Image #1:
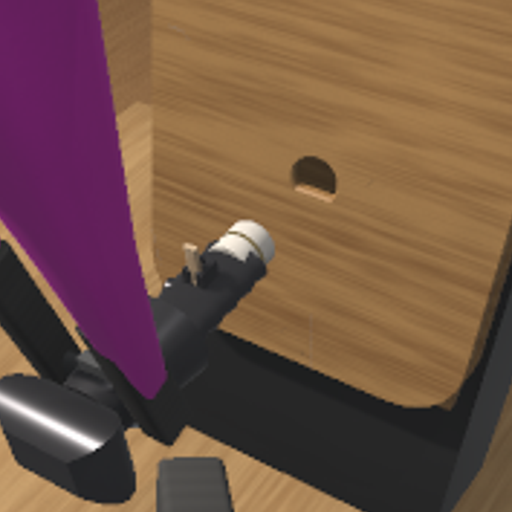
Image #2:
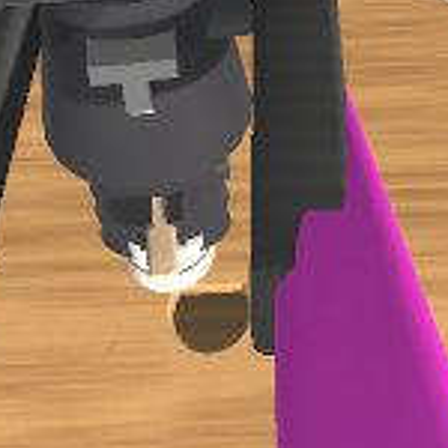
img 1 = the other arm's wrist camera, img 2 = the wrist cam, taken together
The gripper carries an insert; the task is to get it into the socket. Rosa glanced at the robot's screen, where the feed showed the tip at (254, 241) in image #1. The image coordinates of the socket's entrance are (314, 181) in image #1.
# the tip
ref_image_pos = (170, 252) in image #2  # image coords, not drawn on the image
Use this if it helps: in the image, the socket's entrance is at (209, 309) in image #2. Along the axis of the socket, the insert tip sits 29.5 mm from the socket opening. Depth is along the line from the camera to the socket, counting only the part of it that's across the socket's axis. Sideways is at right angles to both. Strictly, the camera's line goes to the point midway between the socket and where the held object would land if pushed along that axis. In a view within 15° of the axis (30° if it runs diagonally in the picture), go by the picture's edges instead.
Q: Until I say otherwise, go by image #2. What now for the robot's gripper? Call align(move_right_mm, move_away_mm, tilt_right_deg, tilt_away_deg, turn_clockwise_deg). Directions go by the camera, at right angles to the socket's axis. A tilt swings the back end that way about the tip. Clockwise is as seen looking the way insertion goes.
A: align(2.4, 0.9, -5, -7, 6)
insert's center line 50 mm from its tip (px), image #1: (107, 393)
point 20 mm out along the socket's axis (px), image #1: (269, 223)
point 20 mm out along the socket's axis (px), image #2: (194, 264)
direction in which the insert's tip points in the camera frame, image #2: [0.00, 0.66, 0.76]
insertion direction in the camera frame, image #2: [0.04, 0.54, 0.84]
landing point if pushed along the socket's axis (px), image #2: (195, 322)
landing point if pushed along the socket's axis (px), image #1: (322, 177)
